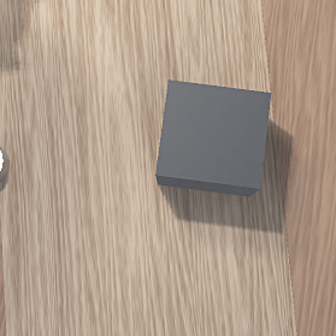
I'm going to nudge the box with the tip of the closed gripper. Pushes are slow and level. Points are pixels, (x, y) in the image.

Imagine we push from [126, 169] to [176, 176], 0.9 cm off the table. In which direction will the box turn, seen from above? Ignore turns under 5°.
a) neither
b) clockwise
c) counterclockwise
c
